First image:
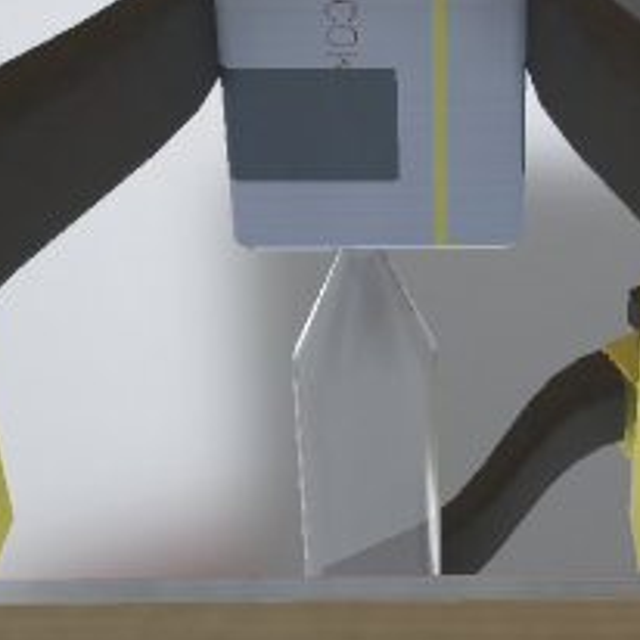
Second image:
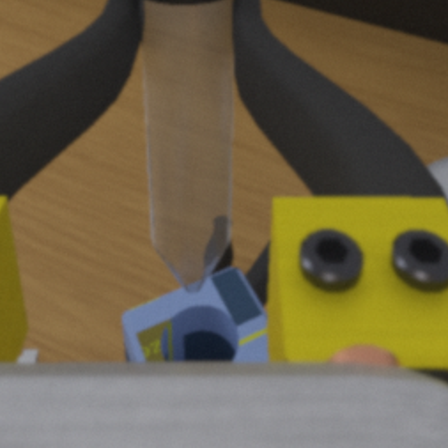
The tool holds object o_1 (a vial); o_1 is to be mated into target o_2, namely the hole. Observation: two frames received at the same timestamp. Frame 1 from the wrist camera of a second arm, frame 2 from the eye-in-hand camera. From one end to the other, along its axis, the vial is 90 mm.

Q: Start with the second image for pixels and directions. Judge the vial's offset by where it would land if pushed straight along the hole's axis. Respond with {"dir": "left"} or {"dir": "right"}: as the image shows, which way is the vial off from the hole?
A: {"dir": "left"}

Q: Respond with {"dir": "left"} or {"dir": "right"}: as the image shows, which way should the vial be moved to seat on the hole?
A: {"dir": "right"}

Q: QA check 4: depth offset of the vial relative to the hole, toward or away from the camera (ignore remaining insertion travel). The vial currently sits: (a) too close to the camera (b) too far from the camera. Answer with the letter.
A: b

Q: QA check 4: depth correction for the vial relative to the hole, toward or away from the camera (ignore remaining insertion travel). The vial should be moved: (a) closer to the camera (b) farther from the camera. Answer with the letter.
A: a
